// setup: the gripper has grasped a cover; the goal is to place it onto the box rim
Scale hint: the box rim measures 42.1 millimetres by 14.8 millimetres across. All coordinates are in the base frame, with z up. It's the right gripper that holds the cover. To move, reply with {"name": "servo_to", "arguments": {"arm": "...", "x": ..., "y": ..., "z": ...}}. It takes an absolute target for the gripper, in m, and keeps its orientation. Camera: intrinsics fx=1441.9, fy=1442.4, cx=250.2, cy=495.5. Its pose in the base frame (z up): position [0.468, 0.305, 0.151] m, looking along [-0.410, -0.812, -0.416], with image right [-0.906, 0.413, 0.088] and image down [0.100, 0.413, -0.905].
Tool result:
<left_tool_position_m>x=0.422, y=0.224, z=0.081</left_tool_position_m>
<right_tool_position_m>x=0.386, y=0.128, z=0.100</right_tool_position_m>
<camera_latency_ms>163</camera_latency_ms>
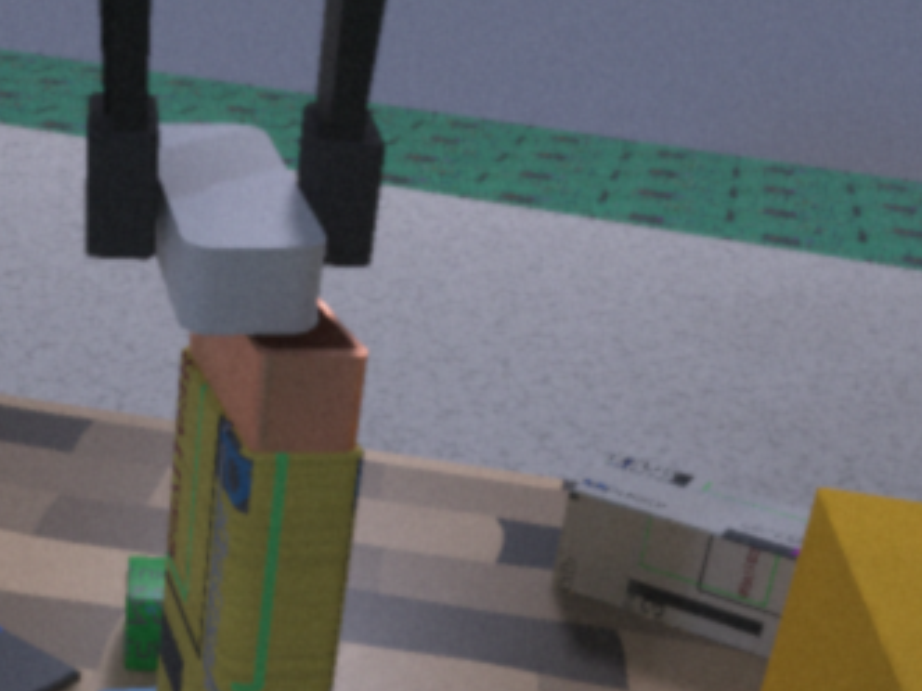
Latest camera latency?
163 ms
